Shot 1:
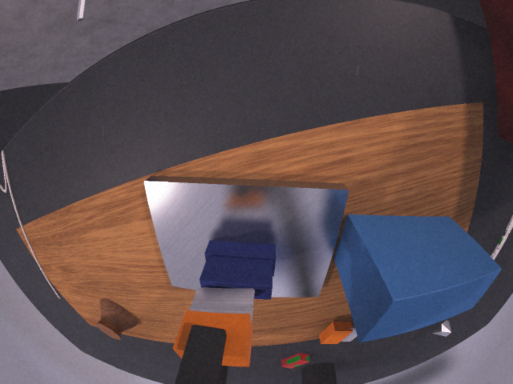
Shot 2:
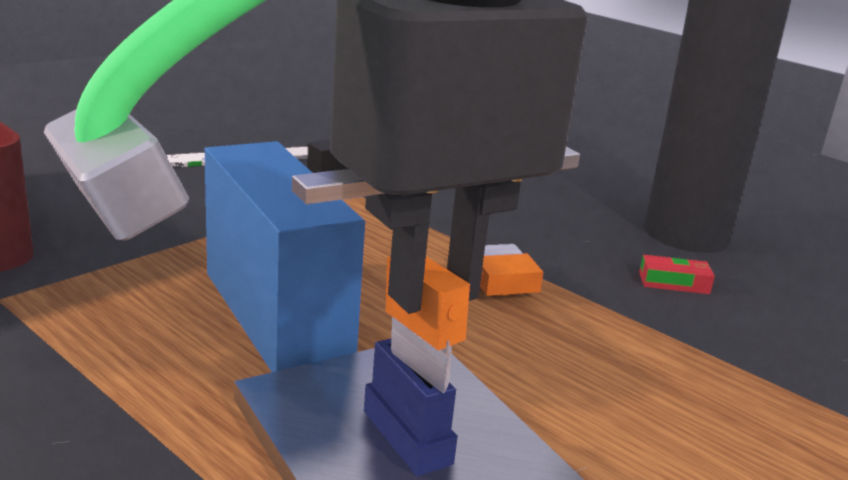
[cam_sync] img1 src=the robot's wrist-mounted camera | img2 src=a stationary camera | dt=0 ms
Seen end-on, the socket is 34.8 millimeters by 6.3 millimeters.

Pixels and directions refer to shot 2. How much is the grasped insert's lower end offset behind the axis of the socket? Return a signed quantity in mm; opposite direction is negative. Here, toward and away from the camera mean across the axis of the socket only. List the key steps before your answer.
Shot 2: leading end at (422,370), socket at (414,363)
Shot 1: leading end at (226,291), socket at (235,291)
Let g be the gap along the axis, d the offset away from shot 2's camera, and s the offset to the right in shot 2
s ≈ 3.4 mm
In shot 2 it looks -2.1 mm out along the axis: 0.84 g + 0.55 d = -2.1
In shot 1 it looks -5.4 mm across the axis (right is positive): 0.9 d - 0.43 s = -5.4
Solving: g = 0.4 mm, d = -4.4 mm
Answer: -4.4
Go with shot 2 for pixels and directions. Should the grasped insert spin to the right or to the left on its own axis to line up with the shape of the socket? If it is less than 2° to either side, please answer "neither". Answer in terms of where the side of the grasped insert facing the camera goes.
left
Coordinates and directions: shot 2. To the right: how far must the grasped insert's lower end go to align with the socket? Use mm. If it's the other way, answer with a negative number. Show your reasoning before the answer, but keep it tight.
Leading end at (422,370), socket at (414,363)
Gap along the axis ≈ 0.4 mm
Pushed straight in, it lands at (422,370)
Its miss has a component of 8.6 px to the right
Scale that way ≈ 2.53 px/mm
Offset = 8.6 / 2.53 = 3.4 mm
Answer: -3.4
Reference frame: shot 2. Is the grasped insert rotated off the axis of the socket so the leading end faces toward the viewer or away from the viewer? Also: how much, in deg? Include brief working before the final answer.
If it were straight, the grasped insert would be seen about 56° from end-on
It's seen about 55° from end-on
Its back end leans 56 - 55 = 1° toward the viewer, so its leading end points away from the viewer
Answer: 1° away
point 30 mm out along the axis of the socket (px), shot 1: (228,335)
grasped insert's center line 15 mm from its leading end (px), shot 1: (221,311)
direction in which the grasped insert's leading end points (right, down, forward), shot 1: [0.06, -0.35, 0.93]
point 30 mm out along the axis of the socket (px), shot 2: (420,298)
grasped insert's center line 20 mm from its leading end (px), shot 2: (424,327)
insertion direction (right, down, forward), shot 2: [-0.09, 0.90, 0.42]
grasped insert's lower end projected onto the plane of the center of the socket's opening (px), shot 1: (226,290)
